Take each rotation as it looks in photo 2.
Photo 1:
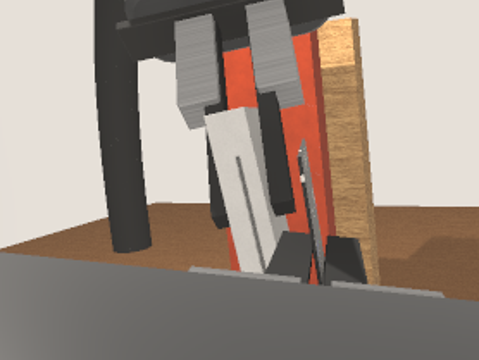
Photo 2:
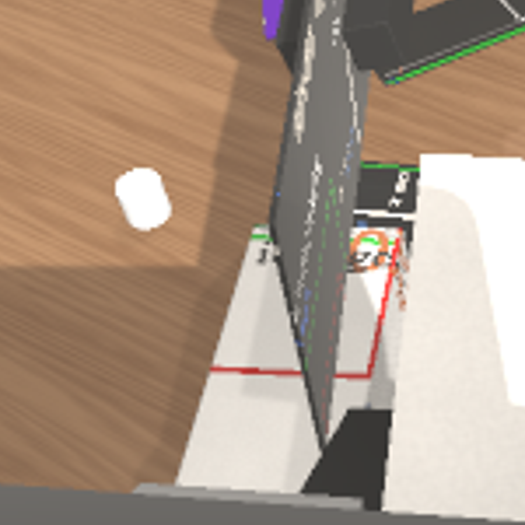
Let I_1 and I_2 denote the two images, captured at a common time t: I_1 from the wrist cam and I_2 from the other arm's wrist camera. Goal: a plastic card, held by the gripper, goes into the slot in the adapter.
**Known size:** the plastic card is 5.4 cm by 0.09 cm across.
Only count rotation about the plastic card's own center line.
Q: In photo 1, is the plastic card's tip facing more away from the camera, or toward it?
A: Away
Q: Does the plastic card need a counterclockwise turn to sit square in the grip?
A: Yes
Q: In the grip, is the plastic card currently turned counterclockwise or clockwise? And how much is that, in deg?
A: 15 degrees clockwise
